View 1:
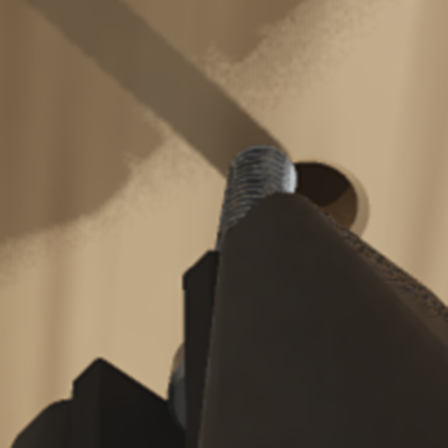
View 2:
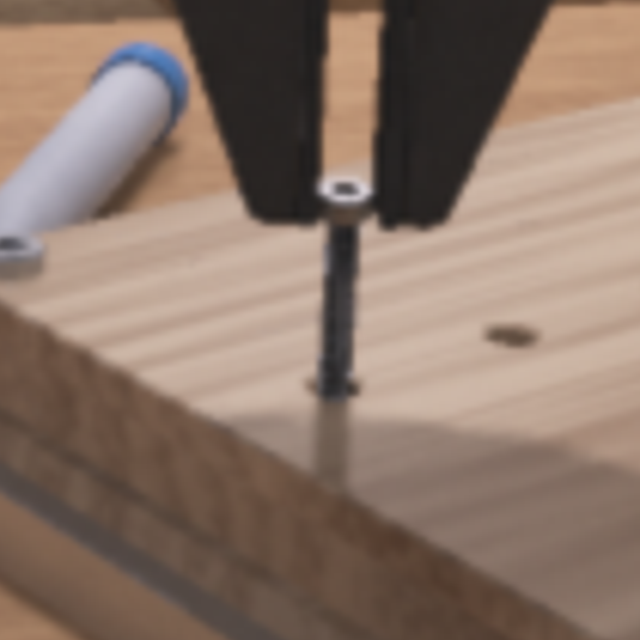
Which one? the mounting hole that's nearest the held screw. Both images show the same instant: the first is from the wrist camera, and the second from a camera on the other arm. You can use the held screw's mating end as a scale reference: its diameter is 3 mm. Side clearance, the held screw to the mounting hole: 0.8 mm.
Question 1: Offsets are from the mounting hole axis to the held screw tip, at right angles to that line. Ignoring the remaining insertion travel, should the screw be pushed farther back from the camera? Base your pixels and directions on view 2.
Yes.
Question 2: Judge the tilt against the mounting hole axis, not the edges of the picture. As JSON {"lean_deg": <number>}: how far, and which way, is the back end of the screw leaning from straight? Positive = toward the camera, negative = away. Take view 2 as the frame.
{"lean_deg": 6}
